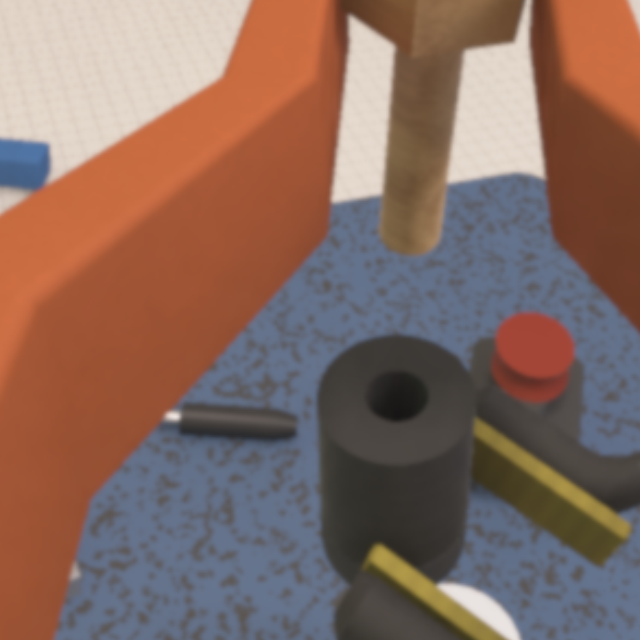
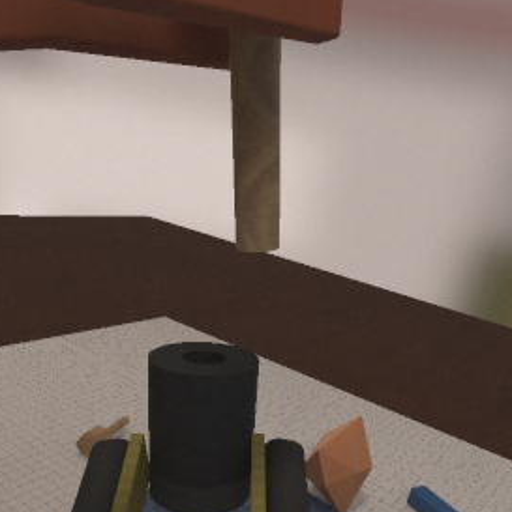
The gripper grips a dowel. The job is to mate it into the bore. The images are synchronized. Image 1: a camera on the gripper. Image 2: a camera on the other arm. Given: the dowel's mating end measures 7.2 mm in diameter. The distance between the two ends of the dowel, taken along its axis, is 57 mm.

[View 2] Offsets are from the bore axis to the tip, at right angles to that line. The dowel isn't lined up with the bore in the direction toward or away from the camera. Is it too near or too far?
Too far
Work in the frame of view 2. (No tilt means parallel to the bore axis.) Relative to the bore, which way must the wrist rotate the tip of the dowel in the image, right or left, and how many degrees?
Left, 5 degrees
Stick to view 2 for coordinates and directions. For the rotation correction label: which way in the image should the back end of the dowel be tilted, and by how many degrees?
Right, 5°
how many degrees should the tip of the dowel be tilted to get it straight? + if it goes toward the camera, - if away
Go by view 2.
+6°
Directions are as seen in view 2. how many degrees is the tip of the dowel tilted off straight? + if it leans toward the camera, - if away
-6°
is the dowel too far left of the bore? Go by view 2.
no
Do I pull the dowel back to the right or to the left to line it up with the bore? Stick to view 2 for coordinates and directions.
left
